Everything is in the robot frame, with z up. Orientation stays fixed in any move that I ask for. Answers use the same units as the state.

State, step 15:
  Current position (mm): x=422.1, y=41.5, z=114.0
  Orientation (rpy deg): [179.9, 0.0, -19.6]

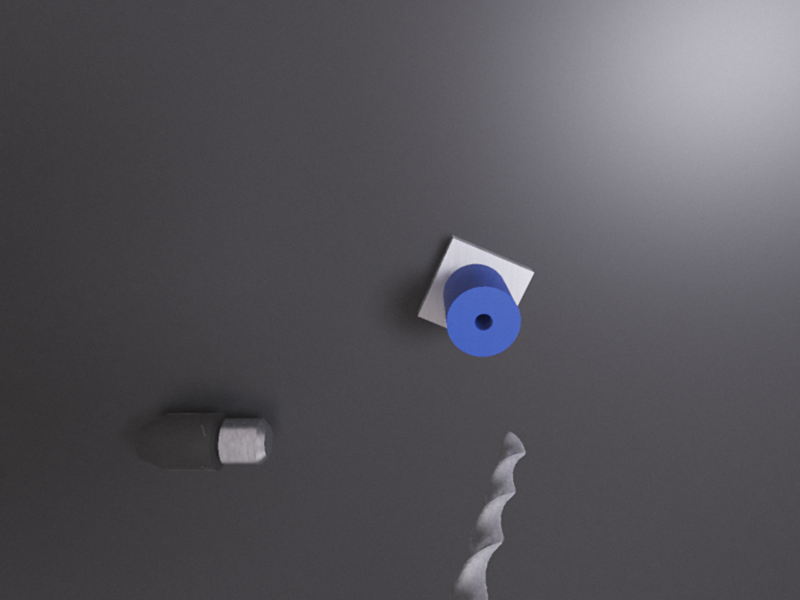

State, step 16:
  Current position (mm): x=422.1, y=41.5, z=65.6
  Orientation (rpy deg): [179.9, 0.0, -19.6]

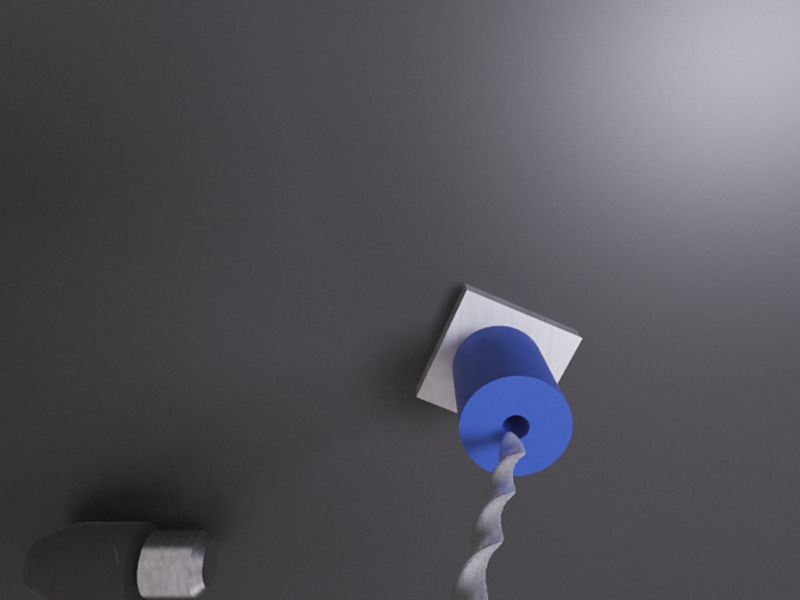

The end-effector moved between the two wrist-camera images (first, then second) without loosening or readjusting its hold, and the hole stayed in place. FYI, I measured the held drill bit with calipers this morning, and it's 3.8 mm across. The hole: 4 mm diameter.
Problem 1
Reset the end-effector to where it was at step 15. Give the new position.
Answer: x=422.1, y=41.5, z=114.0
